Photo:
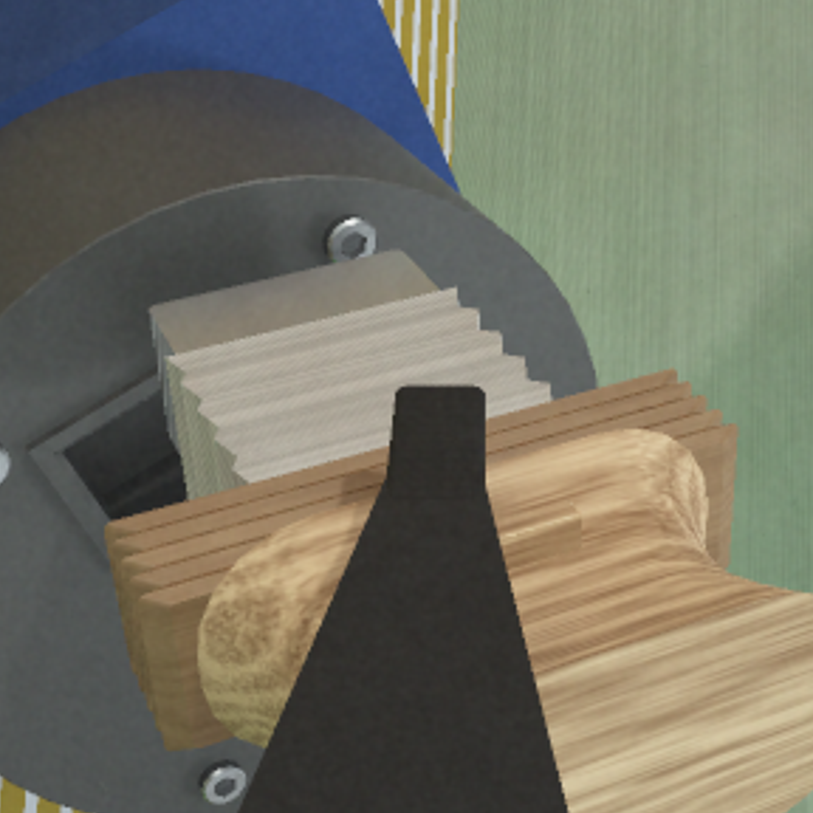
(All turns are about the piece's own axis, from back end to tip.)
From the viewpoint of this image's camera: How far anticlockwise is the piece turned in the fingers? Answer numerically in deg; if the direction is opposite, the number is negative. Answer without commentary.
2
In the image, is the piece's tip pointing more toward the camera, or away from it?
Away
